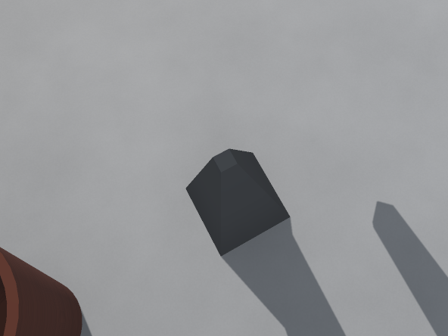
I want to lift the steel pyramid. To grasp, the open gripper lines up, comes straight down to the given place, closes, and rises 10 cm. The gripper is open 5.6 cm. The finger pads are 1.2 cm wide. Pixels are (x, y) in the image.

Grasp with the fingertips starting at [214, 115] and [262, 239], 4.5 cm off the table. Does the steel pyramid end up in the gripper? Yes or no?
Yes
